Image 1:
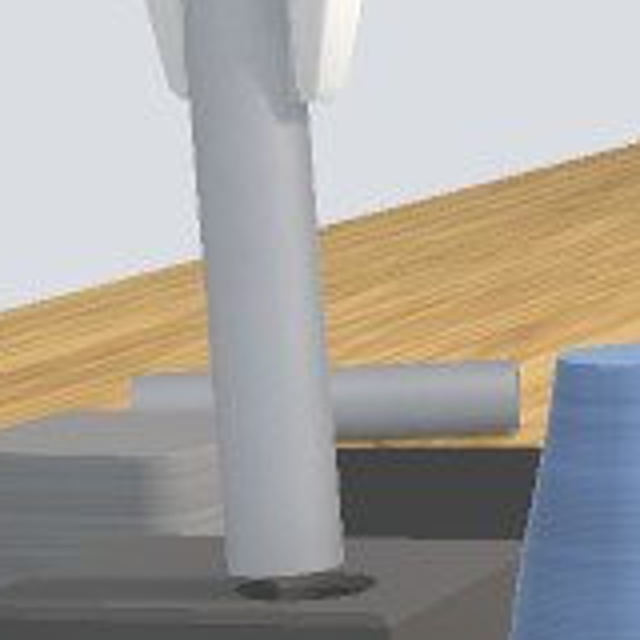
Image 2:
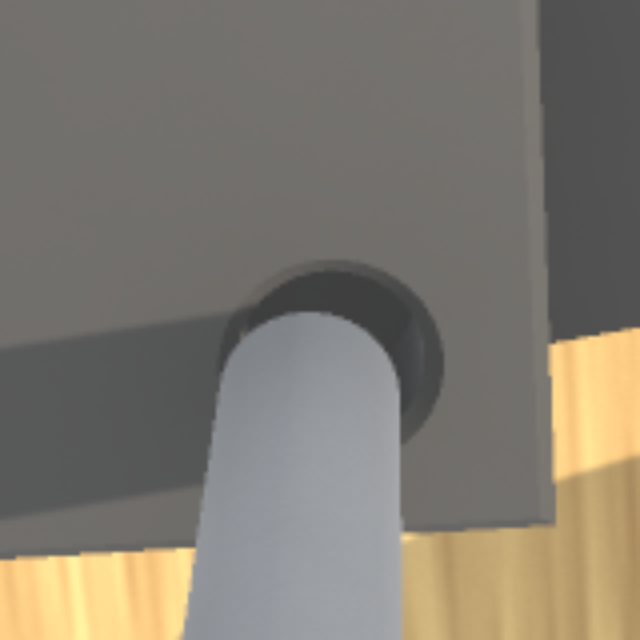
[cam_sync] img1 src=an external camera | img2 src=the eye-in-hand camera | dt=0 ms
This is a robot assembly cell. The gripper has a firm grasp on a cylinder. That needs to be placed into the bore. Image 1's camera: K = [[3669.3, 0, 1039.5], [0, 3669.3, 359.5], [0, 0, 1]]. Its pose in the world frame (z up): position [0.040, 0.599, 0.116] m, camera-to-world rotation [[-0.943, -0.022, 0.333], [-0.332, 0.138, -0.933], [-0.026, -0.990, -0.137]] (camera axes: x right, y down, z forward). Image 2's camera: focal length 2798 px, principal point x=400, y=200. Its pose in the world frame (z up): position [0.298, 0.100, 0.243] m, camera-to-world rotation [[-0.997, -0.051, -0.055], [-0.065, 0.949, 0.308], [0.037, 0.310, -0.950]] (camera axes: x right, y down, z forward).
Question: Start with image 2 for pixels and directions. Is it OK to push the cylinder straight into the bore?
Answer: Not yet. Shift the cylinder 0.19 cm right and 0.15 cm toward the camera. Then slide it straight in.
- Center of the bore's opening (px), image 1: x=305, y=586
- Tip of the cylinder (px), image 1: x=286, y=566
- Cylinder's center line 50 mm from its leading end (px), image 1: x=255, y=185
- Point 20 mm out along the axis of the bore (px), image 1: x=297, y=436
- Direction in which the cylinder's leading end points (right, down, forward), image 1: [0.05, 0.99, 0.12]
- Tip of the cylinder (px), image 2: x=309, y=396
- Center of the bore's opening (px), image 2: x=331, y=365
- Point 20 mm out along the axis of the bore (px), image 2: x=334, y=460
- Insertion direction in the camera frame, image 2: [-0.04, -0.31, 0.95]
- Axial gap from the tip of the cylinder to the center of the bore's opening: 0.30 cm
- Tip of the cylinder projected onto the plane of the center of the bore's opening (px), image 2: x=309, y=383
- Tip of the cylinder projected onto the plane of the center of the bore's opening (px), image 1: x=287, y=588

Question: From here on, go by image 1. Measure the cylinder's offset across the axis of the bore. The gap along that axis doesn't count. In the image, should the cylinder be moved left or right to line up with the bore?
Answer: Right

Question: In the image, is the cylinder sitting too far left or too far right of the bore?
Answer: Left

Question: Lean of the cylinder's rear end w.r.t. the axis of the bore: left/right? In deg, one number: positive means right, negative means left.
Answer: -1
